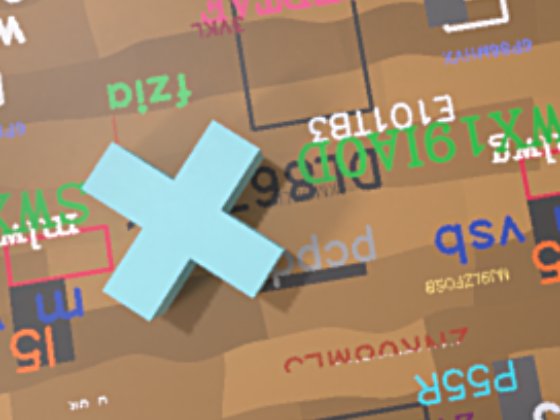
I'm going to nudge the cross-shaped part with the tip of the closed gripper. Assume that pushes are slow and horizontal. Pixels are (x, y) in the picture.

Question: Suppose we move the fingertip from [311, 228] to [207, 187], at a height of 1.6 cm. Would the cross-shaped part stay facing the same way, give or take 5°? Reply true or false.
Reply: false
